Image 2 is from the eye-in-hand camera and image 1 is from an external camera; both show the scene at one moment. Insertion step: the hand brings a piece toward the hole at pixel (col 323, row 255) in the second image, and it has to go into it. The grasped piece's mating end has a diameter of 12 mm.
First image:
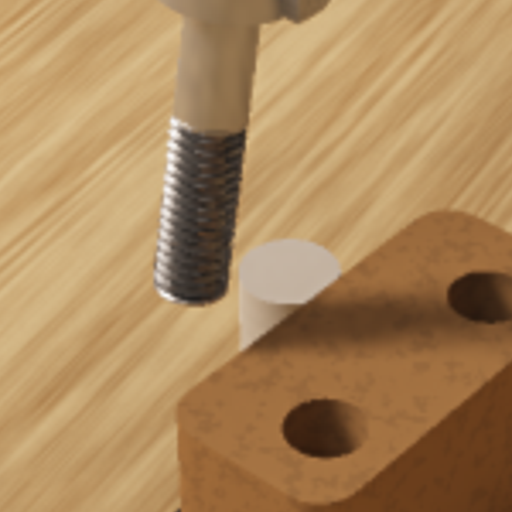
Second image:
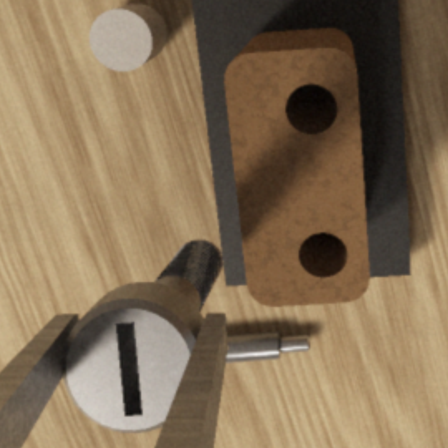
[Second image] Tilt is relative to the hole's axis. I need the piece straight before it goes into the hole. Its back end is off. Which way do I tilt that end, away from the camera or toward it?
Away from the camera.
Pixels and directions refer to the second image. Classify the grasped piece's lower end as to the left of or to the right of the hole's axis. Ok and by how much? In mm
left, 30 mm
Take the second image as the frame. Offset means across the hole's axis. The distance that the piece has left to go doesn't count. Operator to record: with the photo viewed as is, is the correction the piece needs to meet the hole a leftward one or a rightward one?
Rightward
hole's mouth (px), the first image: (325, 428)
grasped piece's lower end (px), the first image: (190, 287)
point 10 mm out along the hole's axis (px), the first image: (324, 375)
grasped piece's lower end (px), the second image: (200, 261)
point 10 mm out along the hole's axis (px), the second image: (322, 273)
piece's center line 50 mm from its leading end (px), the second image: (147, 341)
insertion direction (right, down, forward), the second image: [0.01, -0.24, 0.97]
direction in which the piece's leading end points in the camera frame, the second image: [-0.01, -0.07, 1.00]
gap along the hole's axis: 8 mm
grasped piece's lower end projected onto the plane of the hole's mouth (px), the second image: (205, 248)
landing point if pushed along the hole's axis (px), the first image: (191, 326)
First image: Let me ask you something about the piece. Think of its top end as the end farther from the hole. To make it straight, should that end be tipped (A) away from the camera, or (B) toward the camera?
B
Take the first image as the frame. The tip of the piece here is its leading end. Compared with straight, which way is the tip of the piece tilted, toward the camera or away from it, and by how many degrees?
Toward the camera, 6°
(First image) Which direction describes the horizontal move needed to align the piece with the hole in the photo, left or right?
Right
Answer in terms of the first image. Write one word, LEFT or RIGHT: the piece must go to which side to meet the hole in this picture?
RIGHT
